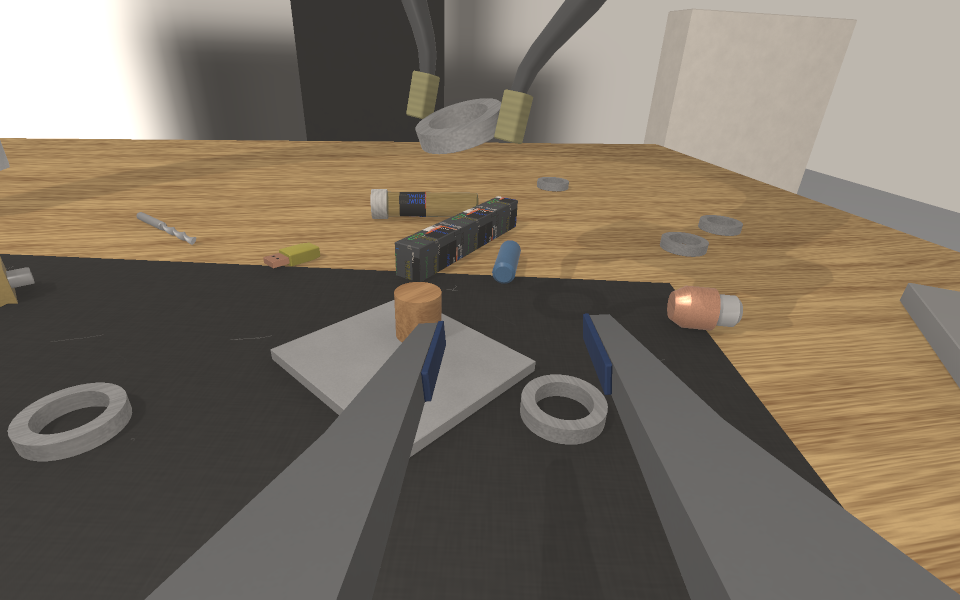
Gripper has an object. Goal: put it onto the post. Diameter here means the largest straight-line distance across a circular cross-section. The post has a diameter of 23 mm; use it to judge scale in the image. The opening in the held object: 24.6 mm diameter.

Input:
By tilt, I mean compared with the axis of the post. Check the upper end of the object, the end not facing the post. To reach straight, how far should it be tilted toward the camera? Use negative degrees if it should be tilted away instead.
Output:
-10°
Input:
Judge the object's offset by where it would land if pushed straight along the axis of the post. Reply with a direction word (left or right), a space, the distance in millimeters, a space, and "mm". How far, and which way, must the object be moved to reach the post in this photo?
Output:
left 20 mm
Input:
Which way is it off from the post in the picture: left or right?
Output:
Right
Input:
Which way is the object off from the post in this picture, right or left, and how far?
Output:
Right, 20 mm
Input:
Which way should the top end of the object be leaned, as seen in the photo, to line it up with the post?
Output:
Right
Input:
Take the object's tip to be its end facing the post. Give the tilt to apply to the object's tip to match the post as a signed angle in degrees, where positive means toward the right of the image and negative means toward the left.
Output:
-18°
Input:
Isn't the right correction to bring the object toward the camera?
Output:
No
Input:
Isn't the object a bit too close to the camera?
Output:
Yes
